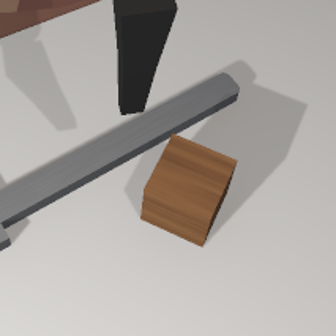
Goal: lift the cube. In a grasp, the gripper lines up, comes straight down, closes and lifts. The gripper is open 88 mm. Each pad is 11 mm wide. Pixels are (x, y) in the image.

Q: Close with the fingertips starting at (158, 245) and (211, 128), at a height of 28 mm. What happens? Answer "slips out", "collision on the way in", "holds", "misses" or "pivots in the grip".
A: holds
